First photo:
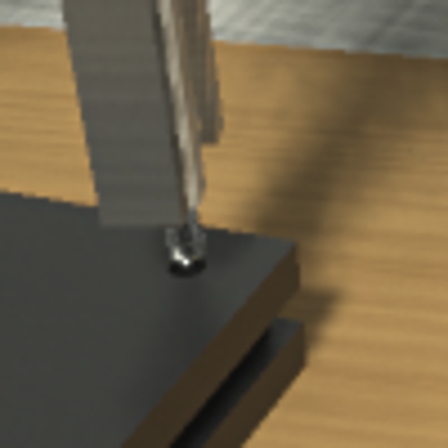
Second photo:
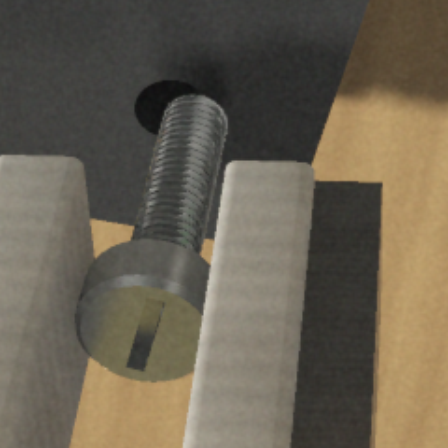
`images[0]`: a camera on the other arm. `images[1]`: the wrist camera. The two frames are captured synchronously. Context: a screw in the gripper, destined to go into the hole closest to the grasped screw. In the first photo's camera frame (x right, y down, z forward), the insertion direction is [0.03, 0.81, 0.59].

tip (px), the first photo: (188, 252)
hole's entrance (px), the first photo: (187, 267)
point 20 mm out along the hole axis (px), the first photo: (172, 144)
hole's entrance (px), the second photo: (171, 109)
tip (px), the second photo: (196, 119)
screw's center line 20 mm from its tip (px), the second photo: (155, 293)
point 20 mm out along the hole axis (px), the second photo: (166, 285)
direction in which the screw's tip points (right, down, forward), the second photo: [0.03, -0.60, 0.80]
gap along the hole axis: 1.4 mm
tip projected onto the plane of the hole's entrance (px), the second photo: (196, 108)
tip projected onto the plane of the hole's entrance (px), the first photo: (189, 260)
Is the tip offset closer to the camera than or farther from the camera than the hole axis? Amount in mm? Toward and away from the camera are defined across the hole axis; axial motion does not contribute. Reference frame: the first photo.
farther, 1.9 mm
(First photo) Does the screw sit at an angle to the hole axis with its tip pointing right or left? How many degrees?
right, 3°
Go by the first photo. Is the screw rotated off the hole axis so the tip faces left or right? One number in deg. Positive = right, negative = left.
+3
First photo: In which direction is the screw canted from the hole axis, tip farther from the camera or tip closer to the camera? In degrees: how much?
farther, 7°
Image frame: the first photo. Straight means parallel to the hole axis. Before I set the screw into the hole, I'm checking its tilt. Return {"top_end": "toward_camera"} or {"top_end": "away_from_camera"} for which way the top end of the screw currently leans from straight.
{"top_end": "toward_camera"}
